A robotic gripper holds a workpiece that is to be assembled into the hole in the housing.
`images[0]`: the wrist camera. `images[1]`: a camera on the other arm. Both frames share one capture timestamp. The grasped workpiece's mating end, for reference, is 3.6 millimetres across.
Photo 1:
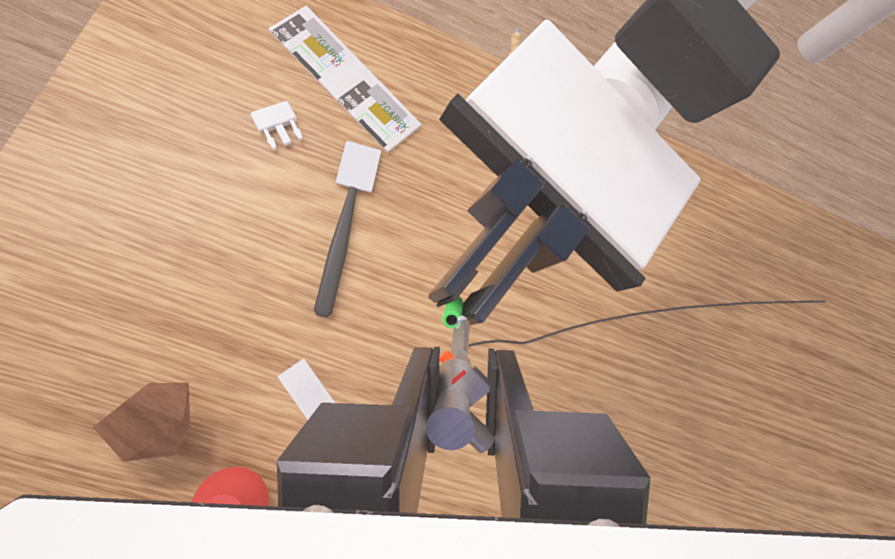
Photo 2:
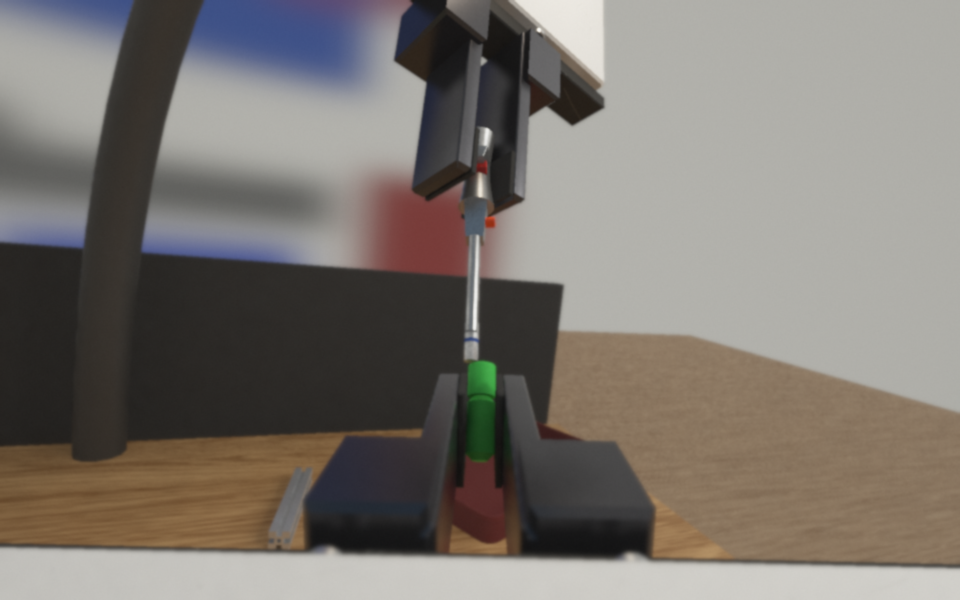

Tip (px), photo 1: (462, 320)
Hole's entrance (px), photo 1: (451, 320)
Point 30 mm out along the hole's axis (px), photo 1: (445, 351)
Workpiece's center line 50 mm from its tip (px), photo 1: (455, 380)
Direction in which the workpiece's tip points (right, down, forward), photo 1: [0.07, -0.24, 0.97]
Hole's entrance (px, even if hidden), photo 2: (482, 365)
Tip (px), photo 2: (470, 361)
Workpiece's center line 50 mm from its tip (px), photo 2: (476, 200)
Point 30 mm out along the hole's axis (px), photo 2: (484, 264)
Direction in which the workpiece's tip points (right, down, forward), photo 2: [-0.03, 0.91, -0.42]
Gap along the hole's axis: 0.1 mm
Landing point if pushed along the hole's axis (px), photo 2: (470, 361)
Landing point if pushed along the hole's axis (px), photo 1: (462, 320)
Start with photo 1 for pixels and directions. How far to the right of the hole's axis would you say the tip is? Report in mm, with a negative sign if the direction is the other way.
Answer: 4.0
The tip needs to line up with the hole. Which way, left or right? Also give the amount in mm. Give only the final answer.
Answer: Left, 4.0 mm
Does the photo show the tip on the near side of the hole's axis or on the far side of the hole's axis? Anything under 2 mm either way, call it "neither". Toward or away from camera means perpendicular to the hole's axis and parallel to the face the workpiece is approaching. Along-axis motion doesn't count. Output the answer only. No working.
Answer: neither
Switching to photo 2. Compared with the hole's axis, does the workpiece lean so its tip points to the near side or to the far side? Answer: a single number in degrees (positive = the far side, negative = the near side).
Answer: 0.0
